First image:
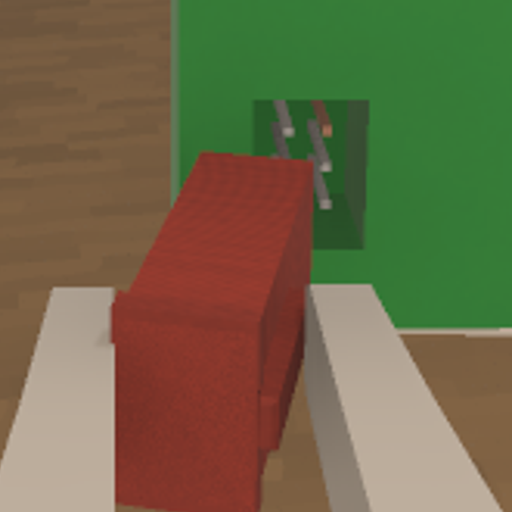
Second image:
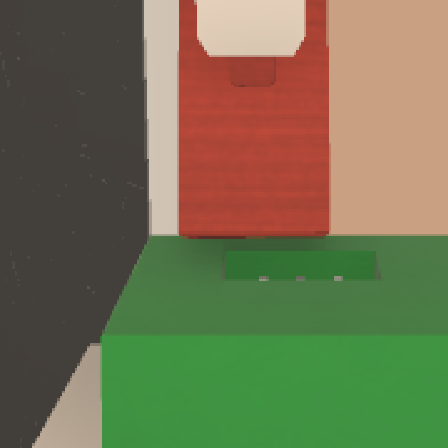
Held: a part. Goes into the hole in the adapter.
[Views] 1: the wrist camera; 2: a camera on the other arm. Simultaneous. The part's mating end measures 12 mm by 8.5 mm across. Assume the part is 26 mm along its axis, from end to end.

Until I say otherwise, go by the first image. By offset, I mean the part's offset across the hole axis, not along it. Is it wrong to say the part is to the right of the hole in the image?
Yes
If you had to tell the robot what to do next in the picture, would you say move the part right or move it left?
I'd say move it right.
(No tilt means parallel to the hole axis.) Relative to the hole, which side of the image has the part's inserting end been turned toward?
Right
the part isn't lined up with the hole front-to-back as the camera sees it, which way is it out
back, away from the camera
